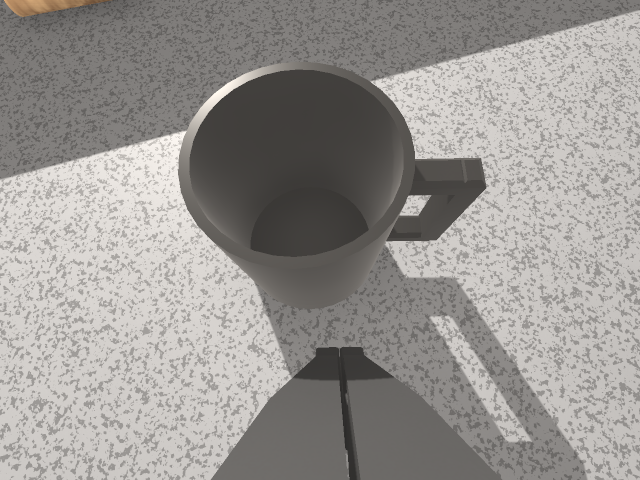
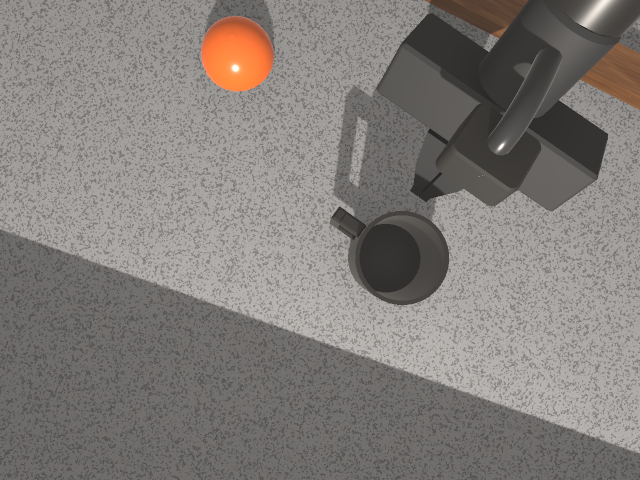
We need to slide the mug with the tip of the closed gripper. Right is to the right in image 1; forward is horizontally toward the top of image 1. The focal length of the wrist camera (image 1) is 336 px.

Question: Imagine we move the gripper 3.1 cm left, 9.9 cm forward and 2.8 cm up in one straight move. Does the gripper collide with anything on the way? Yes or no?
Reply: Yes

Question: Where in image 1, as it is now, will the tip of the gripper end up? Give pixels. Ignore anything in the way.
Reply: (261, 111)

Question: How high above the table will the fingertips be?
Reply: 7.0 cm

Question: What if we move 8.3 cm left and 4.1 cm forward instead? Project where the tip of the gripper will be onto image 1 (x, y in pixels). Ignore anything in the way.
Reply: (148, 266)

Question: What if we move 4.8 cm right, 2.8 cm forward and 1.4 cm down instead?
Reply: (443, 299)
